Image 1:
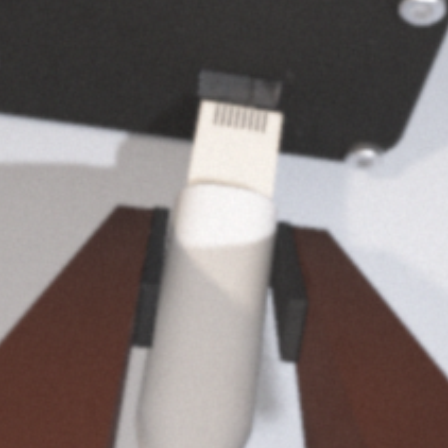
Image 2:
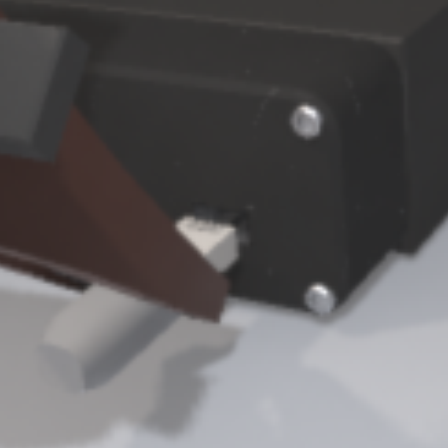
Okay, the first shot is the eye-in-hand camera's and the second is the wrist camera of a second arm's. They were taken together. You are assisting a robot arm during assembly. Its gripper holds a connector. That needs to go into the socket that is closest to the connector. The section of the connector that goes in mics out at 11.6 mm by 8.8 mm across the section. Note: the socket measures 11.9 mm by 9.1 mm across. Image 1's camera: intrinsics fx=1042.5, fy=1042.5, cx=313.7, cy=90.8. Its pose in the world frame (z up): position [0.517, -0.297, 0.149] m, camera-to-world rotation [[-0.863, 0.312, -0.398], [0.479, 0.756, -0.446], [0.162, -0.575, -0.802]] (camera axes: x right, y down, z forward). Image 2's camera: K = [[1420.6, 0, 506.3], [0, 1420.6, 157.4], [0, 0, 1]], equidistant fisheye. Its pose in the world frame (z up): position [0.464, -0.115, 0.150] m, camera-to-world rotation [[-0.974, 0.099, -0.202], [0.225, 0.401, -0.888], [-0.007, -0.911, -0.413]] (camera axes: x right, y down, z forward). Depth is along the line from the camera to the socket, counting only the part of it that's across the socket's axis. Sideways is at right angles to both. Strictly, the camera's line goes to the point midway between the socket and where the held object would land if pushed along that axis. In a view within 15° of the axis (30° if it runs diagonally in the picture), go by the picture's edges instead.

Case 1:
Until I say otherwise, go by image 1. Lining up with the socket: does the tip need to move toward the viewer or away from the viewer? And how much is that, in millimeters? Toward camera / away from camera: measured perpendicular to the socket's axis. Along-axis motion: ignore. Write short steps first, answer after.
Image 1: tip at [239, 118], socket at [239, 89]
Image 2: tip at [212, 236], socket at [222, 224]
Let g be the gap along the axis, d the offset away from image 1's camera, and s the offset to the right in image 1
s ≈ 0.6 mm
In image 1 it looks 4.3 mm out along the axis: 0.81 g + 0.59 d = 4.3
In image 2 it looks 0.6 mm across the axis (down is positive): 0.76 d + 0.65 s = 0.6
Solving: g = 5.1 mm, d = 0.3 mm
=> 0.3 mm toward

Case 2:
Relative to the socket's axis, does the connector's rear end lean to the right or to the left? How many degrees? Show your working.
Tip at [239, 118]
30 mm back along its center line: [211, 307]
If it were straight, that would be at [216, 307]
The difference has a component of 4.7 px to the left
At about 7.68 px/mm, that's 4.7 / 7.68 = 0.6 mm
Its rear end leans asin(0.6 / 30) = 1° that way, so its tip points to the right
=> 1° left

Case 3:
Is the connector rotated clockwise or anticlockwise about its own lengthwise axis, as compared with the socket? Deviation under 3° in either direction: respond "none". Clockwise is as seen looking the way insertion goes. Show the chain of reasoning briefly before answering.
Across its tip, its midline runs from [200, 112] to [278, 125]
Matched to the socket, that would run from [200, 112] to [278, 124]
So it's rolled about 1° clockwise
=> none
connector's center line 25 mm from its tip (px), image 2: [143, 296]
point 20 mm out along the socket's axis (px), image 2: [170, 269]
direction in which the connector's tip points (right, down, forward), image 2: [0.36, -0.40, 0.85]
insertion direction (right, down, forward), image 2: [0.34, -0.39, 0.86]
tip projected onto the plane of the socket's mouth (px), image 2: [224, 225]
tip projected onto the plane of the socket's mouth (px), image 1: [243, 90]

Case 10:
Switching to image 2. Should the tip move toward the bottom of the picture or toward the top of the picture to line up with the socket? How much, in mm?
0.6 mm up

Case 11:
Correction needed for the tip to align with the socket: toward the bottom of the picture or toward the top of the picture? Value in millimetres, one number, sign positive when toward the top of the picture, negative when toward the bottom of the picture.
0.6
